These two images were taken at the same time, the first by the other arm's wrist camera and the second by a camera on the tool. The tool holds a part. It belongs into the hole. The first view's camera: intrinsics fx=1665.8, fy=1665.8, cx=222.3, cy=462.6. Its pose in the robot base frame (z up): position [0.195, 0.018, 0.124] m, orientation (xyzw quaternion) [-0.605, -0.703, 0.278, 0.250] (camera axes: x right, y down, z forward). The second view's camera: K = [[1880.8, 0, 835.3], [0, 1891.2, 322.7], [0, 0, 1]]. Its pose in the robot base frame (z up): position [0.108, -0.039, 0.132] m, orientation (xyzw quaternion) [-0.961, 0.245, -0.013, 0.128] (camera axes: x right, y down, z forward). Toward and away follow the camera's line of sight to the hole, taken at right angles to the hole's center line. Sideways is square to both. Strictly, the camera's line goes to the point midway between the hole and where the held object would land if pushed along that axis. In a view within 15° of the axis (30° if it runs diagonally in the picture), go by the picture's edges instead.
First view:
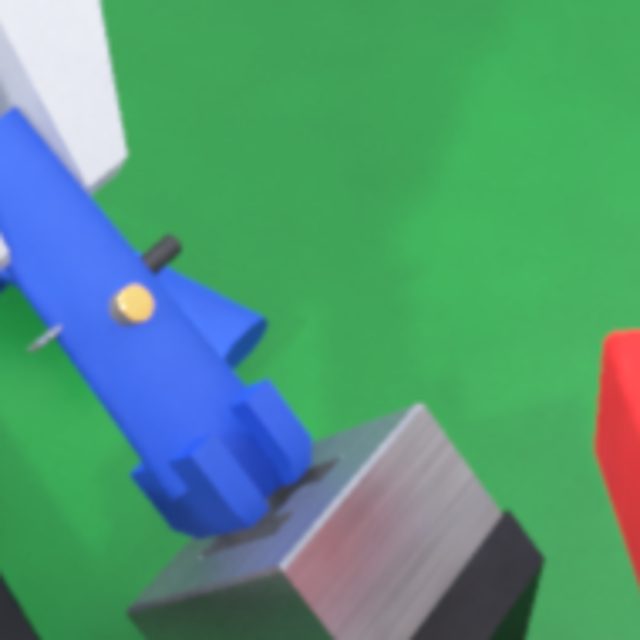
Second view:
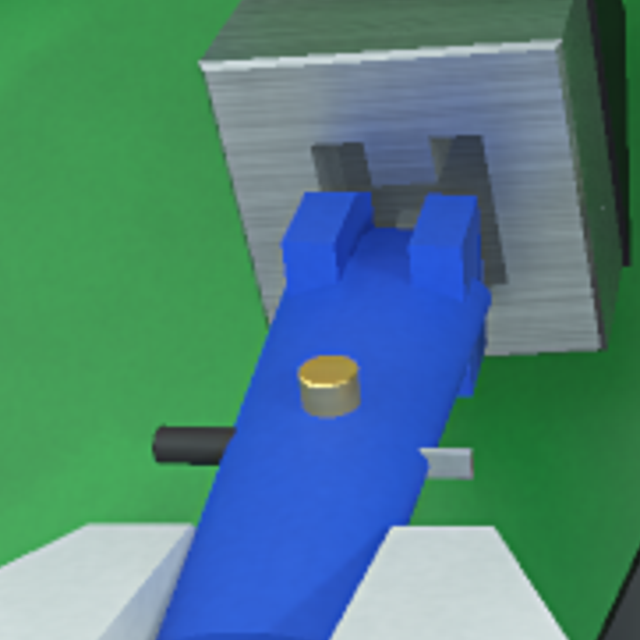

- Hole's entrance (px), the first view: (269, 507)
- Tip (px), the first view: (254, 502)
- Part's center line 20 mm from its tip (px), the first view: (117, 321)
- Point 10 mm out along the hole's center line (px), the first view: (201, 417)
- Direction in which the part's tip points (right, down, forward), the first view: [0.59, 0.77, 0.23]
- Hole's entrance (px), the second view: (411, 216)
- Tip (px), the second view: (404, 252)
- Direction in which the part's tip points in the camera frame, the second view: [-0.01, -0.52, 0.85]
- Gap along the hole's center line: 1 mm
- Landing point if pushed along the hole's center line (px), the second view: (406, 248)
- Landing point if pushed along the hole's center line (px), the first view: (258, 507)

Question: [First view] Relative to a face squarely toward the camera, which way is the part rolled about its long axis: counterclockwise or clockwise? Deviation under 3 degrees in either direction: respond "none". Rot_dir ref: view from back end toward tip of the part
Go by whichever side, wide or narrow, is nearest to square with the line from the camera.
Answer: Counterclockwise

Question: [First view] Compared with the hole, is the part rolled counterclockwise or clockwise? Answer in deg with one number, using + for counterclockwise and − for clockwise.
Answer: -6

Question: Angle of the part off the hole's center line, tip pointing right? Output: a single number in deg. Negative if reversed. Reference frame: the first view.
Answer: 0

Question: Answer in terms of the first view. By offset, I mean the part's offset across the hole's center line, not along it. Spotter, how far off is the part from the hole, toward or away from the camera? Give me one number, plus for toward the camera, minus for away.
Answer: -2 mm

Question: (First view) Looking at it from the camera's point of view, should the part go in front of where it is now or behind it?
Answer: front
